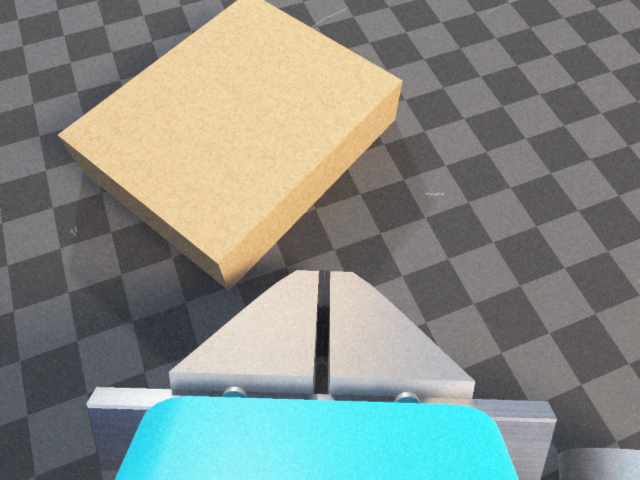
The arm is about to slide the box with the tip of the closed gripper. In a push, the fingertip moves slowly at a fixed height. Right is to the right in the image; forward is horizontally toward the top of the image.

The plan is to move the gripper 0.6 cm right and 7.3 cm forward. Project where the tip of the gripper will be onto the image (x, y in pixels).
(339, 112)

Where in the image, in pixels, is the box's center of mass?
(239, 126)

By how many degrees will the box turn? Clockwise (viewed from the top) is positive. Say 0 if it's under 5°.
-19

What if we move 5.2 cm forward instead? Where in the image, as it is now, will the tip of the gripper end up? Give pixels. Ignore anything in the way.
(323, 159)
